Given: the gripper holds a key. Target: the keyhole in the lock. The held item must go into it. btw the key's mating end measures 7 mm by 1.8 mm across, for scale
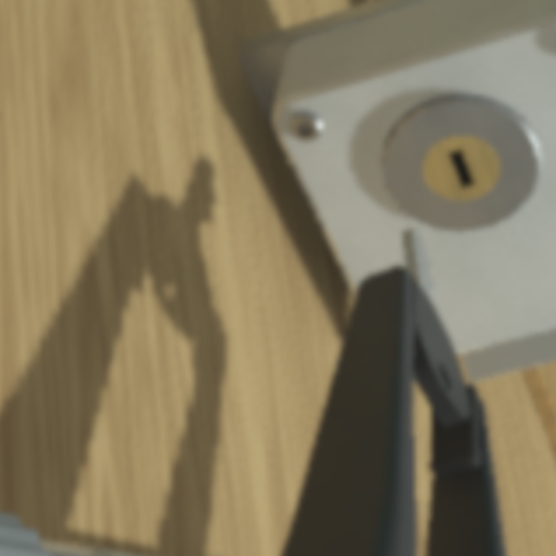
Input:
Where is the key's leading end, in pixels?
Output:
x=414, y=235

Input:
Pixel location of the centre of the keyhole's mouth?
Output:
x=461, y=168

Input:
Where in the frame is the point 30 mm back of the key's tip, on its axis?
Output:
x=432, y=363

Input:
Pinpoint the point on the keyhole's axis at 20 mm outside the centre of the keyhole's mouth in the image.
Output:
x=464, y=239

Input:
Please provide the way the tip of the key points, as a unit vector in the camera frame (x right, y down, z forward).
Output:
[-0.12, -0.51, 0.85]

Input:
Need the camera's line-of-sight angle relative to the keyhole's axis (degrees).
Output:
33 deg

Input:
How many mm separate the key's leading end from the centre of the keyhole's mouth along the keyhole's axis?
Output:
20.7 mm

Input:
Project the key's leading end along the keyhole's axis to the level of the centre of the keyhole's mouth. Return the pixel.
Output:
x=415, y=162

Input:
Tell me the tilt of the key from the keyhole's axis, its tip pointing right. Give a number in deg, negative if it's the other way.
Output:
-5

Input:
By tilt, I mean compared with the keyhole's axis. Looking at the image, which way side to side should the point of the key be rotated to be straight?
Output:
Right

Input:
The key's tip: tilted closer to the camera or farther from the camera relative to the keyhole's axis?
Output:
Farther

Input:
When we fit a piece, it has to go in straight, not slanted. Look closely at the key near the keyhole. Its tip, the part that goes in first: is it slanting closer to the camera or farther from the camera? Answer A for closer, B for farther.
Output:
B

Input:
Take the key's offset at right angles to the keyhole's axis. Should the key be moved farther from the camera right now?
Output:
Yes

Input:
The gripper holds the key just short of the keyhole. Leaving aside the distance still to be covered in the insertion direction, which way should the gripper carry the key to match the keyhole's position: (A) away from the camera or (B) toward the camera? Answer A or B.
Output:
A

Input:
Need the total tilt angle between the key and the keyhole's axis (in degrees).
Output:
5 deg
